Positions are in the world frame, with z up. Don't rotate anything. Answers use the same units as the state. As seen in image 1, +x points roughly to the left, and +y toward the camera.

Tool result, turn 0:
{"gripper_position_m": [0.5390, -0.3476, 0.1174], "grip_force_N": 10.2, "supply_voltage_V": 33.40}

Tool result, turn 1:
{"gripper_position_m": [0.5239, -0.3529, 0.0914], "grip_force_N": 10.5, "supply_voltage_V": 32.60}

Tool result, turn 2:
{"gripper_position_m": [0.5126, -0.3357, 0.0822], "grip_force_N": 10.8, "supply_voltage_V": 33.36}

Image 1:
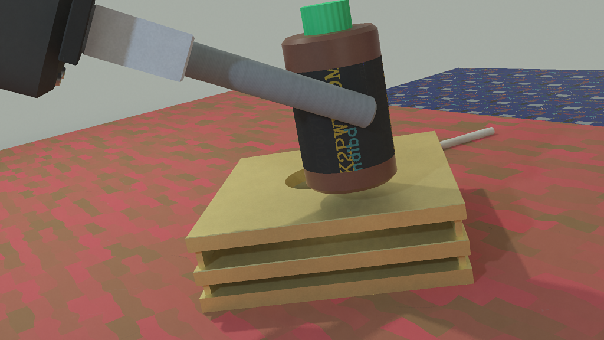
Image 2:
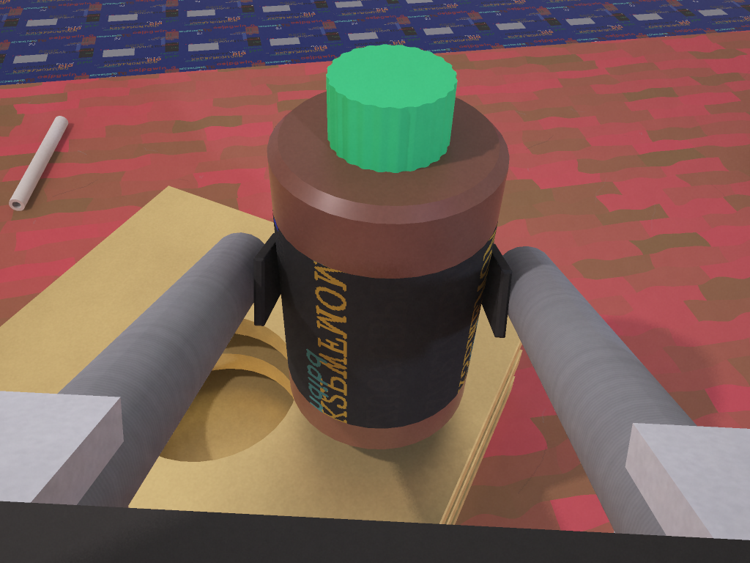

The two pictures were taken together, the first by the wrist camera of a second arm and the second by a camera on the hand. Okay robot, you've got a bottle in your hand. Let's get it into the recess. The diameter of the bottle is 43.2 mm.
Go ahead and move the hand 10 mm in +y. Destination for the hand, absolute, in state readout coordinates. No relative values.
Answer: [0.5126, -0.3257, 0.0822]

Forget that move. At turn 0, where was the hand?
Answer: [0.5390, -0.3476, 0.1174]
